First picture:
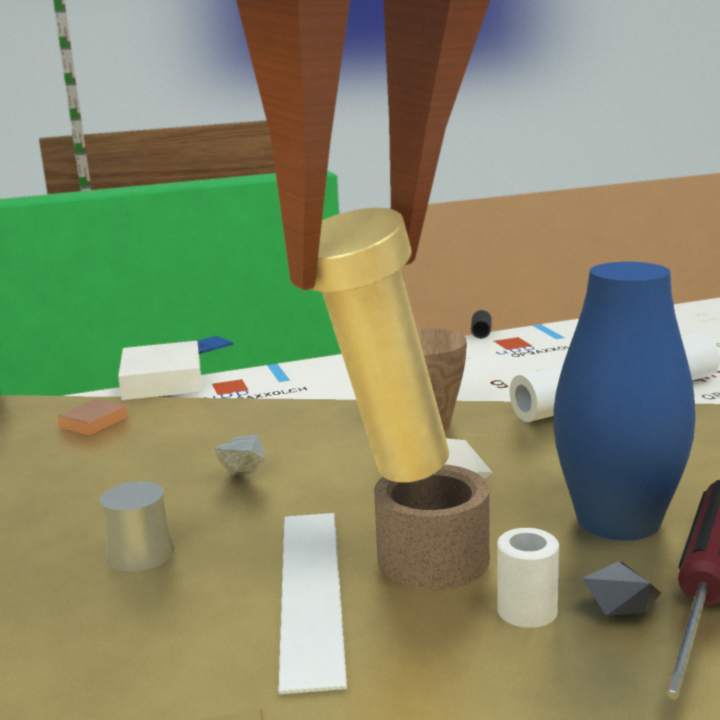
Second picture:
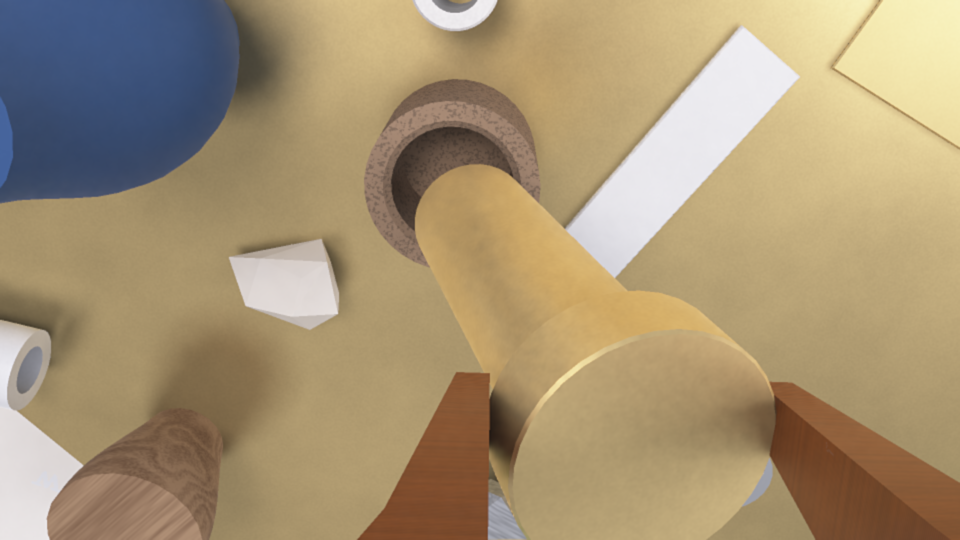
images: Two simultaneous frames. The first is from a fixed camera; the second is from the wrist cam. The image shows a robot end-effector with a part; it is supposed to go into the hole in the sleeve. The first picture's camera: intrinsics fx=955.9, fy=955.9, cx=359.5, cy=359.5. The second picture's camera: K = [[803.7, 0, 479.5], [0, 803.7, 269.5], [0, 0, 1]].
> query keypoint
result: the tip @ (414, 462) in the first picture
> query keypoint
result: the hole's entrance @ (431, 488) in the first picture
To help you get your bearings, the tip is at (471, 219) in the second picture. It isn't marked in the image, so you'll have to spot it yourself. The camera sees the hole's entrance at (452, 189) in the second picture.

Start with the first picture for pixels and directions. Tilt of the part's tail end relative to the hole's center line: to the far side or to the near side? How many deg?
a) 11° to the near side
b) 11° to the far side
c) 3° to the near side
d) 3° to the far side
a
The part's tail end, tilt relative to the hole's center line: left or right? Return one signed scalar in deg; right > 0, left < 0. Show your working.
Tip at (414, 462)
50 mm back along its center line: (384, 360)
If it were straight, that would be at (410, 347)
The difference has a component of 25.8 px left
At about 2.54 px/mm, that's 25.8 / 2.54 = 10.2 mm
Its tail end leans asin(10.2 / 50) = 12° that way, so its tip points right
So: -12
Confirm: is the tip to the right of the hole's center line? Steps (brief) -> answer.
Tip at (414, 462), hole at (431, 488)
Gap along the axis ≈ 12.8 mm
Pushed straight in, it lands at (415, 489)
Its miss has a component of 16.3 px left
Scale that way ≈ 2.39 px/mm
Offset = 16.3 / 2.39 = 6.8 mm
So: no
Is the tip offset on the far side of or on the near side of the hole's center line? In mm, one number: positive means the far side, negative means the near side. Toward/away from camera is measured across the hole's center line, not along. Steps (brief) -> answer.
The first picture: tip at (414, 462), hole at (431, 488)
The second picture: tip at (471, 219), hole at (452, 189)
Let g be the gap along the axis, d the offset away from the first picture's camera, and s the offset to the right in the first picture
s ≈ -6.8 mm
In the first picture it looks 11.0 mm out along the axis: 0.89 g + 0.45 d = 11.0
In the second picture it looks 6.6 mm out along the axis: 0.3 g + 0.8 d - 0.52 s = 6.6
Solving: g = 12.9 mm, d = -1.0 mm
So: -1.0
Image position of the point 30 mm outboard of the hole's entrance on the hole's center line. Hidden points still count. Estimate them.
(429, 422)
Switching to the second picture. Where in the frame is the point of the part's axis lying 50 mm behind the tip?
(529, 299)
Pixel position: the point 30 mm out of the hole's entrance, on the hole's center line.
(445, 226)
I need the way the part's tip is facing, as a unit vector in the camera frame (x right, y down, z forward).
[-0.25, -0.38, 0.89]
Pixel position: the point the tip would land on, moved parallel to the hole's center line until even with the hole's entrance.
(472, 203)
